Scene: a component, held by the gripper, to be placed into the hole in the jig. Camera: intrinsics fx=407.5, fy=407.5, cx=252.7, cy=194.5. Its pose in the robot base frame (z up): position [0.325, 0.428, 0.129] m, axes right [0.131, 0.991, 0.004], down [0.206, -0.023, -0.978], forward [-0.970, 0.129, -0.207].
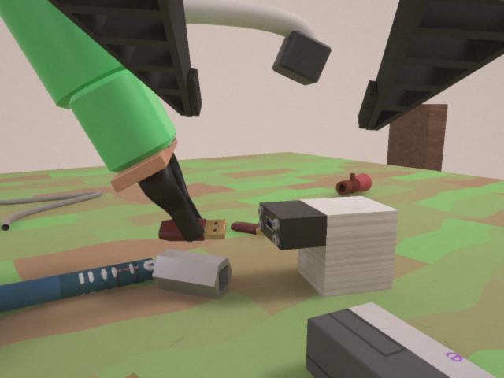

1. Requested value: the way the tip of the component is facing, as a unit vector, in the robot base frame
[0.21, 0.98, 0.04]
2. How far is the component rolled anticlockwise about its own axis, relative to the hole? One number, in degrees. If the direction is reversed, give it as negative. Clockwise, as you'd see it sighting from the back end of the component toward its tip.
-31
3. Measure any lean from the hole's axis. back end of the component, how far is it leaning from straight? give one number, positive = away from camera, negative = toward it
+20°
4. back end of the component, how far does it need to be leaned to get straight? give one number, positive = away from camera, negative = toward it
-20°
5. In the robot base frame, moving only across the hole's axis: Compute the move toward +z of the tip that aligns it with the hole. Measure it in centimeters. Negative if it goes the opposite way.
0.1
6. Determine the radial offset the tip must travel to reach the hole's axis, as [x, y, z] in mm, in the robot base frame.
[-2.6, -0.4, 0.7]
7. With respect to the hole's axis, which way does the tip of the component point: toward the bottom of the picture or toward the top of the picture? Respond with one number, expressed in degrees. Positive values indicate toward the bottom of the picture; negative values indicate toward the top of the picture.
4
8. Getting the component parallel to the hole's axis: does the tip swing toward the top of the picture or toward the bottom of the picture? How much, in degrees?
up, 4°
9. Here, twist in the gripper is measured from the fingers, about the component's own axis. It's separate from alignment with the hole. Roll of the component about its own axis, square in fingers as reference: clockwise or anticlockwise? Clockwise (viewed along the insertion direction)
clockwise
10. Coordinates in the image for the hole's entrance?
(269, 223)
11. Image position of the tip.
(225, 229)
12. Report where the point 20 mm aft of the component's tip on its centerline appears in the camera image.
(191, 229)
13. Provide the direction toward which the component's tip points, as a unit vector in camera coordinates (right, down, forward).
[1.00, -0.02, -0.08]
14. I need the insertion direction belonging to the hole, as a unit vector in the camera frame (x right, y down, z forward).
[0.96, -0.05, 0.27]
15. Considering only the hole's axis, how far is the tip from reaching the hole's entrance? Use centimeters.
2.8 cm
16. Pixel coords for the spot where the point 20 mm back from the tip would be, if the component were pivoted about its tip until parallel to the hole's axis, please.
(190, 231)
